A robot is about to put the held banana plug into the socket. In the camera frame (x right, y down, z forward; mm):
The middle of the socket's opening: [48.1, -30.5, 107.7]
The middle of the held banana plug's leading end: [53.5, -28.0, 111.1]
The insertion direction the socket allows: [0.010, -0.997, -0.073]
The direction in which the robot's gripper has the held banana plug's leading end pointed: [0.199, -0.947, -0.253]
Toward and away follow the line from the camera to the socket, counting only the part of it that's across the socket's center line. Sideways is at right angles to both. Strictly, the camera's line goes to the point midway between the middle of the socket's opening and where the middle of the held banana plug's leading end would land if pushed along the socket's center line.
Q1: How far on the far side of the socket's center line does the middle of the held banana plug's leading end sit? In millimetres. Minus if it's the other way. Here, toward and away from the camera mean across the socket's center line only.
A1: 5.2
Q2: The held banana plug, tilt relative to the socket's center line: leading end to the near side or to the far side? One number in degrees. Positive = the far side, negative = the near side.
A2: -5
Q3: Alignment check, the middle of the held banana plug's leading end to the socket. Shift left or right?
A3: Left
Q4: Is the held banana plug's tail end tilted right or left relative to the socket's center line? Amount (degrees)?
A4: 14° left
